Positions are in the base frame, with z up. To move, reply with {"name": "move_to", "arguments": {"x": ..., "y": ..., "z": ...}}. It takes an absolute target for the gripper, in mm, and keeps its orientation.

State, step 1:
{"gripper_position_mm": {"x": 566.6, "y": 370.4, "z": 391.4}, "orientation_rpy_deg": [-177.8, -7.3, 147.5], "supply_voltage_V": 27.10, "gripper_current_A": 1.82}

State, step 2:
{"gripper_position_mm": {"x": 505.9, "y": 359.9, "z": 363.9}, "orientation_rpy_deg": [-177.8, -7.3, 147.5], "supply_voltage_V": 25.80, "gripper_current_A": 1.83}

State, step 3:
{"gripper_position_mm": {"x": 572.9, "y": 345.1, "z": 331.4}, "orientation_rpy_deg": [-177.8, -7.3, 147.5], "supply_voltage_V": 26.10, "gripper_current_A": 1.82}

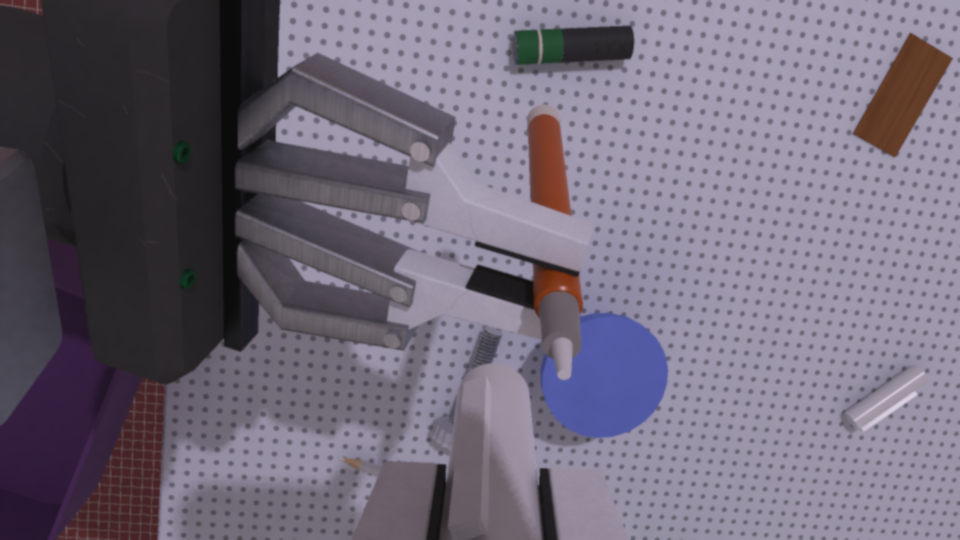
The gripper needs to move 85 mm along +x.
{"name": "move_to", "arguments": {"x": 657.9, "y": 345.1, "z": 331.4}}
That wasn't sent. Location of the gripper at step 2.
{"x": 505.9, "y": 359.9, "z": 363.9}
